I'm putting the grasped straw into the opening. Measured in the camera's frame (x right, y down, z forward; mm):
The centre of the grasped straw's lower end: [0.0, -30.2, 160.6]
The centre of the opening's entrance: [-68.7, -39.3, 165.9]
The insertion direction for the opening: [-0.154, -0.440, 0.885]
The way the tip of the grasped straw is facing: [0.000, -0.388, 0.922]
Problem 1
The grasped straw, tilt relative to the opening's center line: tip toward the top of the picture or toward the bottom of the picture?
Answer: down
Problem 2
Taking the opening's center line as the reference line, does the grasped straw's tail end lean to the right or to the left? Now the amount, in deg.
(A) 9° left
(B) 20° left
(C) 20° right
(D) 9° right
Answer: A
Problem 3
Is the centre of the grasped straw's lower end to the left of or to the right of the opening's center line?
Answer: right
